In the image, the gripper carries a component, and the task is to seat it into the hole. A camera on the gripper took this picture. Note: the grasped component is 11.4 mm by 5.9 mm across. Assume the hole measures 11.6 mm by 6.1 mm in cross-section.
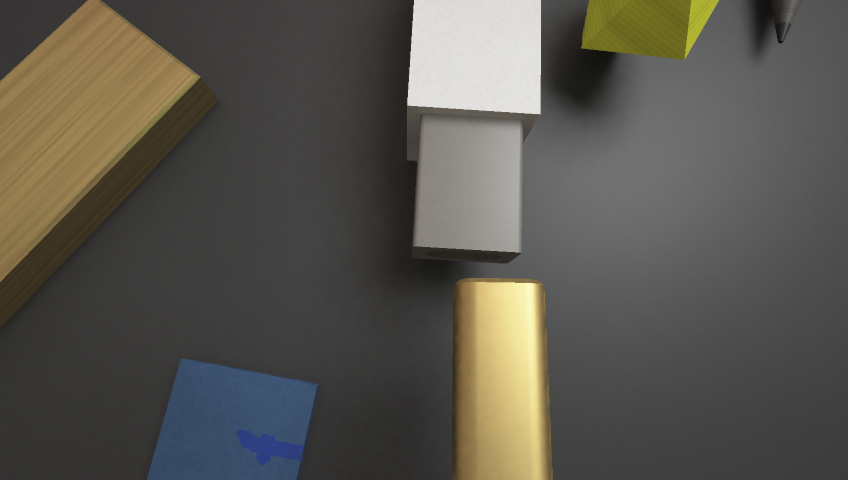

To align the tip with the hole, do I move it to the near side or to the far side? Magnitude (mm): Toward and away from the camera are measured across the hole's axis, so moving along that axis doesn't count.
12 mm to the far side
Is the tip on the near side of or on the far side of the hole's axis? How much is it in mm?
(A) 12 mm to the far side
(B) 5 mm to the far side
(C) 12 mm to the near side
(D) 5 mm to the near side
C
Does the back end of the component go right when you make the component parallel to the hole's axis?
No
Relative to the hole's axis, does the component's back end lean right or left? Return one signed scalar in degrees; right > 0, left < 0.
2
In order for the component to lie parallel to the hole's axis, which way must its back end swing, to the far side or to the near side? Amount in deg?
3 deg to the far side
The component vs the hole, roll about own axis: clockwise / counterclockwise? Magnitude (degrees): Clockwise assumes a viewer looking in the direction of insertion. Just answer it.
5 deg counterclockwise
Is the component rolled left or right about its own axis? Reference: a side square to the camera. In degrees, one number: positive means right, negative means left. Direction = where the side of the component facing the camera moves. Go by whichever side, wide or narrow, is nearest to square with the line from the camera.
7
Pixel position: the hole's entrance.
[463, 255]
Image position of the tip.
[498, 281]
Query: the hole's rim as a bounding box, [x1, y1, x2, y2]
[426, 250, 500, 259]
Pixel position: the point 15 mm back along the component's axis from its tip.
[500, 406]
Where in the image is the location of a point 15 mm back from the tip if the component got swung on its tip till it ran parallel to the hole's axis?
[495, 405]
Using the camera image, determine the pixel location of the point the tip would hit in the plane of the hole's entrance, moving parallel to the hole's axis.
[499, 240]
